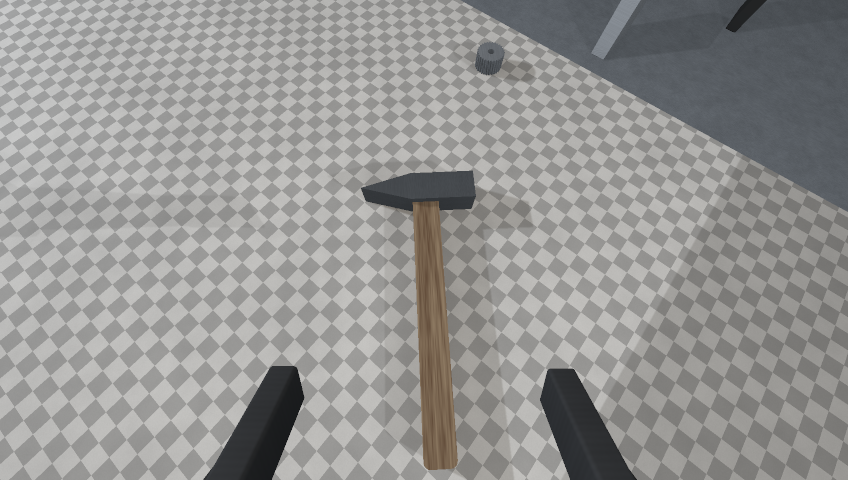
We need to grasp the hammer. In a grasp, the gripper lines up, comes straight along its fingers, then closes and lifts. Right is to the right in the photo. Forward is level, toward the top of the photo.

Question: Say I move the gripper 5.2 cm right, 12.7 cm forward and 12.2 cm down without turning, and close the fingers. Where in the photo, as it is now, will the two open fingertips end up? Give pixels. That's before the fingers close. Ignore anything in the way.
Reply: (428, 215) and (531, 216)

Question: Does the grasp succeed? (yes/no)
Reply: no
